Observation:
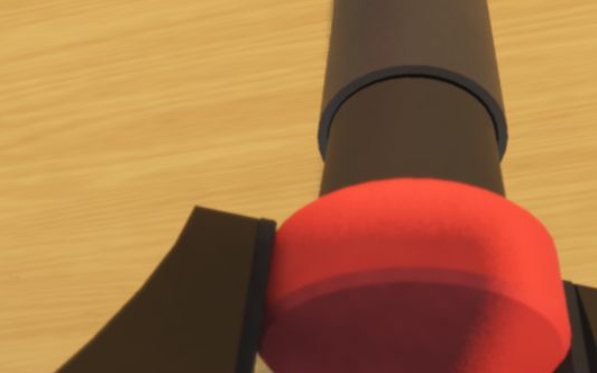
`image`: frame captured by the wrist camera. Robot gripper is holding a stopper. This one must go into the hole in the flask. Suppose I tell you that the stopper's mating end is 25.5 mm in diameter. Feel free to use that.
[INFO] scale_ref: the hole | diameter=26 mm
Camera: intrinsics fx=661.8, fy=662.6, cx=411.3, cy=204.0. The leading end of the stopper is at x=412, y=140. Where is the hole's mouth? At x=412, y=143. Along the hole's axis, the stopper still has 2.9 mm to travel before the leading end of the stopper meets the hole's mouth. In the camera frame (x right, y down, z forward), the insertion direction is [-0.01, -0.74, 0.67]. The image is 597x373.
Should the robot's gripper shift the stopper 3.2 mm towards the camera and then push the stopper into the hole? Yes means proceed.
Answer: No. That move goes the wrong way. Swing the stopper's back end 4 deg towards the camera, pivoting on its leading end. Shift the stopper 3.2 mm away from the camera. Then guide it straight in.
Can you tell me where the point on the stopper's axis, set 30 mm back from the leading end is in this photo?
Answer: x=412, y=327
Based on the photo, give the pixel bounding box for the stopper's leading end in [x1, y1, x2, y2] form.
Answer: [330, 77, 494, 192]
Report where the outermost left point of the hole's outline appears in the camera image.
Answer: x=327, y=144
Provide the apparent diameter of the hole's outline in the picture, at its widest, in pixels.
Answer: 171 px
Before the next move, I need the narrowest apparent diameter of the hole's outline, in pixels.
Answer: 128 px
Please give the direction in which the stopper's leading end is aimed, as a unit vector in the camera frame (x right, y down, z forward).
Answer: [0.00, -0.79, 0.62]
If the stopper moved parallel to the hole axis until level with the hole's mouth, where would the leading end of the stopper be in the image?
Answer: x=411, y=127
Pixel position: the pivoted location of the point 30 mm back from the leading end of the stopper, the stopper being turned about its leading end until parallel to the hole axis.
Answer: x=414, y=317
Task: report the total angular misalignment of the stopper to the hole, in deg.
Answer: 4 deg
